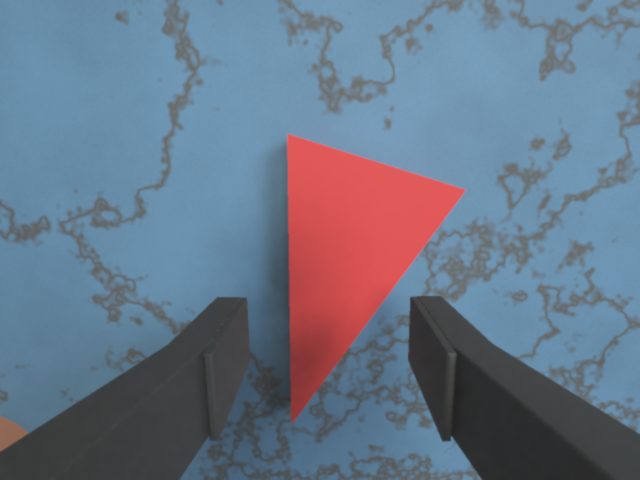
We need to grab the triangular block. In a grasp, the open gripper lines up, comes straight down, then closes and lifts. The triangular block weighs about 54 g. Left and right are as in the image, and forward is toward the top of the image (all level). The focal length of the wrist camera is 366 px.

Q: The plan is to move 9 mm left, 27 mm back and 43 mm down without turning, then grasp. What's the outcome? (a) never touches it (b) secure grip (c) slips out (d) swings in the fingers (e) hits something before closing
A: b
